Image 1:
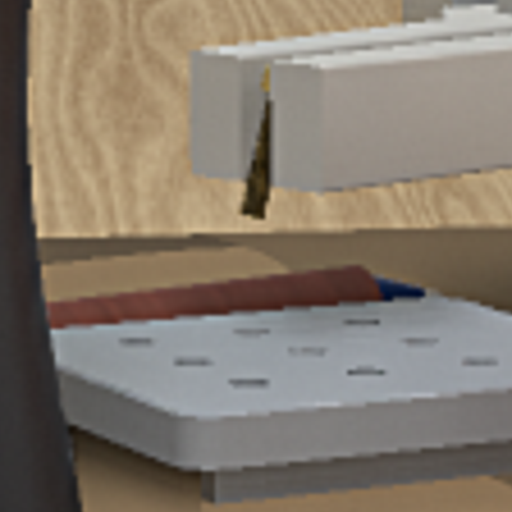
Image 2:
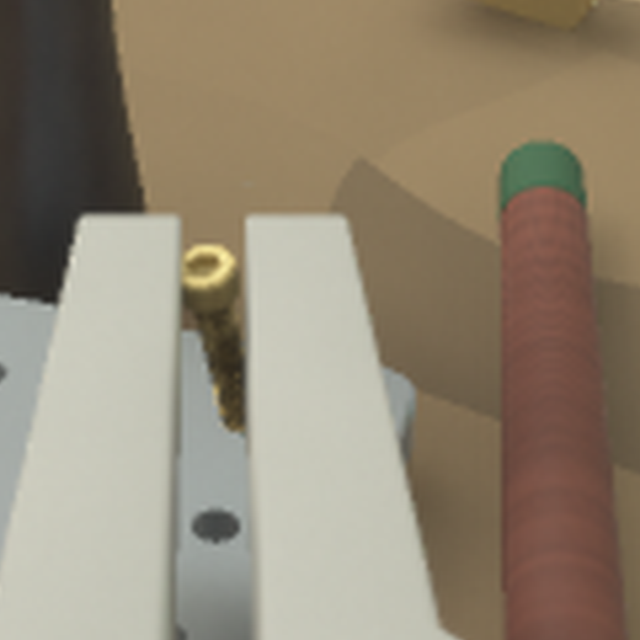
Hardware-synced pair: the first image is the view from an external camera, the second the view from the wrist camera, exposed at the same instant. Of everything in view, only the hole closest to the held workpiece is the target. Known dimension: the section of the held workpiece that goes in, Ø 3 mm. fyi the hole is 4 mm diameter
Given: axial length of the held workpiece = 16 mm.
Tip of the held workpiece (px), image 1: (251, 216)
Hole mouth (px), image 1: (251, 332)
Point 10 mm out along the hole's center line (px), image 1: (249, 239)
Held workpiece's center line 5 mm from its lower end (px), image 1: (262, 170)
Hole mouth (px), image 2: (215, 526)
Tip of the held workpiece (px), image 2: (240, 418)
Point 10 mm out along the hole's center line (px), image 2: (215, 423)
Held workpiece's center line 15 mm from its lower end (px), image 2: (206, 275)
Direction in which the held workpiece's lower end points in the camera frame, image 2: [0.17, 0.80, 0.57]
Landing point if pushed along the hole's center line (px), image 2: (239, 543)
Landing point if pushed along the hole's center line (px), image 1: (252, 327)
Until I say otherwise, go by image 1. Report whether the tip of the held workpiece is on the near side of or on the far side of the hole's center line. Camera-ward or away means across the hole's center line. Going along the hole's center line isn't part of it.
Far side
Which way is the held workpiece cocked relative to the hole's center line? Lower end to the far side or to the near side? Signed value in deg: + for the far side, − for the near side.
0
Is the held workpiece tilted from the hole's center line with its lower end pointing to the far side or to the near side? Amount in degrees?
0 degrees
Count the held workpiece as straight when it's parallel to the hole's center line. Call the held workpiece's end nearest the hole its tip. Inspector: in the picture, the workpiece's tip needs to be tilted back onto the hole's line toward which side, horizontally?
Right
